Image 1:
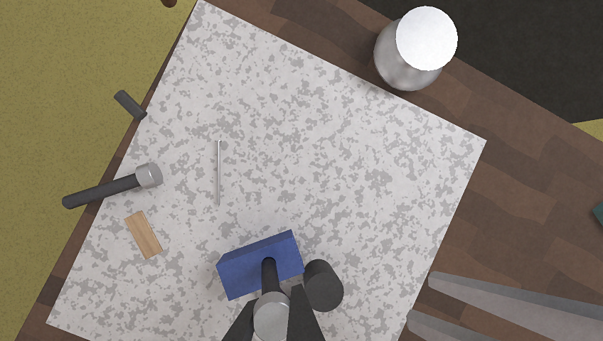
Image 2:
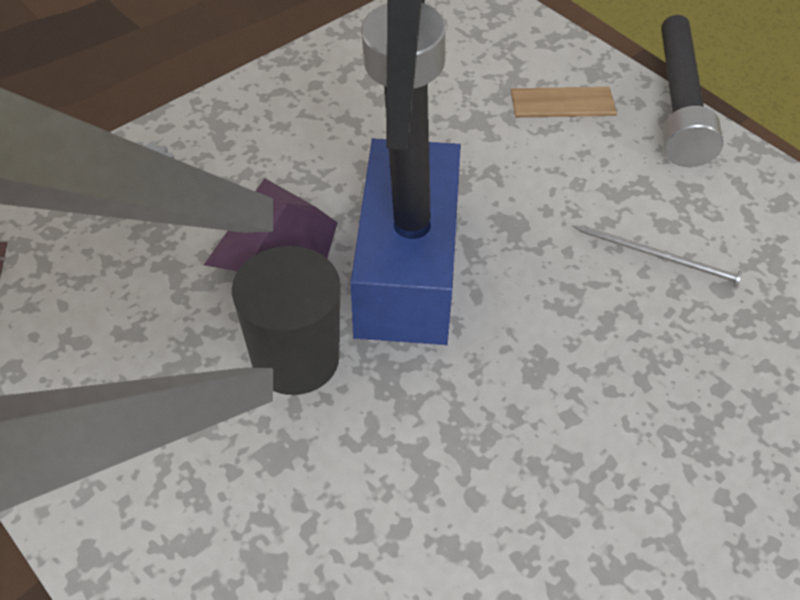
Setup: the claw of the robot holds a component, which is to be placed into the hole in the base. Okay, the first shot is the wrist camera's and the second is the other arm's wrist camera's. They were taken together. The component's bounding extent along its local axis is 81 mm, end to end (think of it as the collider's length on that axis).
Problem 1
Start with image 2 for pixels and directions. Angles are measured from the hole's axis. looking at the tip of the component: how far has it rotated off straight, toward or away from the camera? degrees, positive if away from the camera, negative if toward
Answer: +5°

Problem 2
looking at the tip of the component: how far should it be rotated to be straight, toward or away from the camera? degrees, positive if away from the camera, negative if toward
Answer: -5°

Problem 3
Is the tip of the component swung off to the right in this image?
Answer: Yes.
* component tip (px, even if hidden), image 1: (268, 265)
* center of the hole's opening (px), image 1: (268, 264)
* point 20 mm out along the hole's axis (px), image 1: (267, 273)
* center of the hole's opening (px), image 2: (412, 224)
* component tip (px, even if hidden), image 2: (412, 219)
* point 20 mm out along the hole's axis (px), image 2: (413, 182)
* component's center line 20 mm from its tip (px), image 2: (410, 179)
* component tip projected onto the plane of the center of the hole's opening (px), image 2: (412, 225)
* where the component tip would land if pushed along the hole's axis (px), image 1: (268, 264)
